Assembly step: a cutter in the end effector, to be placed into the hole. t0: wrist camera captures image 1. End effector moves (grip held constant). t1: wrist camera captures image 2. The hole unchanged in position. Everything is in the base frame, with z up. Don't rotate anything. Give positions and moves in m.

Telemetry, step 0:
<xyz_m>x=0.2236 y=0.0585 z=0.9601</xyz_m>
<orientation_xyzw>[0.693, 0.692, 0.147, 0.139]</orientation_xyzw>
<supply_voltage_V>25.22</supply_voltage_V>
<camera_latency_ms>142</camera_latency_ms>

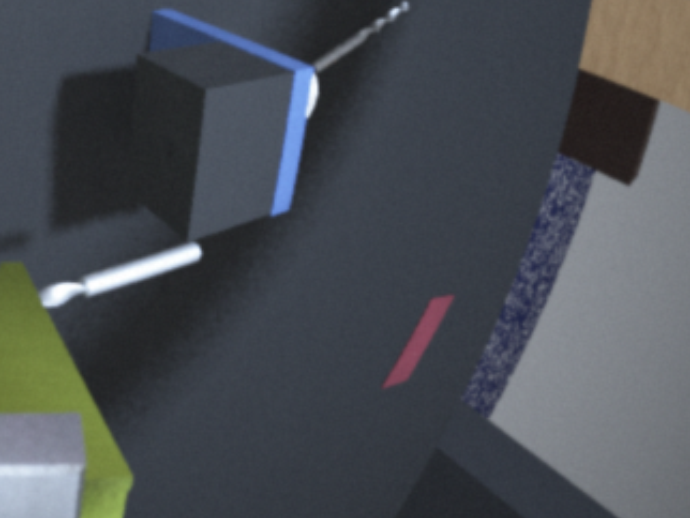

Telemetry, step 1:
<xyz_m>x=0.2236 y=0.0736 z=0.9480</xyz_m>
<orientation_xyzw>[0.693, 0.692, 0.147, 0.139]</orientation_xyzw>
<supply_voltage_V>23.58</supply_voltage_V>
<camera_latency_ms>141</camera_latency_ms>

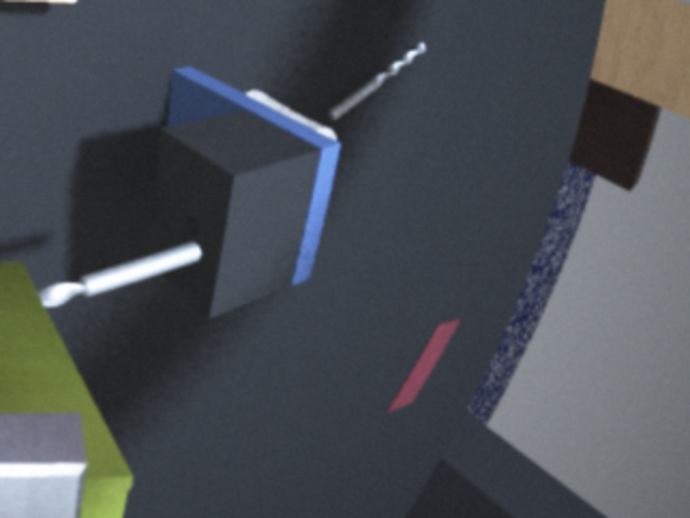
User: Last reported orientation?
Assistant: [0.693, 0.692, 0.147, 0.139]
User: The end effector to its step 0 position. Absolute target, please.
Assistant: x=0.2236 y=0.0585 z=0.9601
